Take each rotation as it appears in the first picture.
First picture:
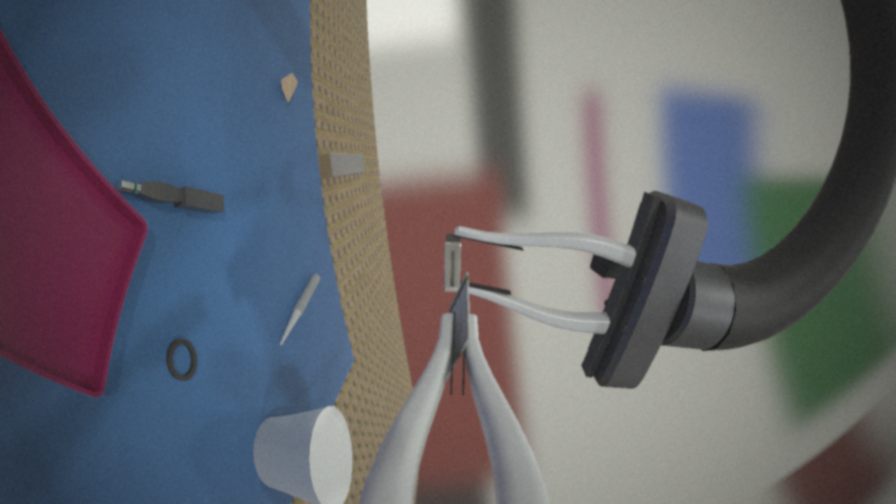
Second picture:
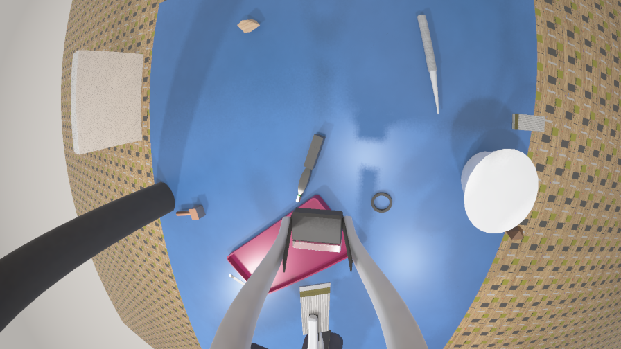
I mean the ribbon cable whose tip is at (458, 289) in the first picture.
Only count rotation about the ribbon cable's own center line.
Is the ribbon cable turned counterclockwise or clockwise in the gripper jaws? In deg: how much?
clockwise, 23°

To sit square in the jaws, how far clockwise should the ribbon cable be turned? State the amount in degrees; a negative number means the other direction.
-23
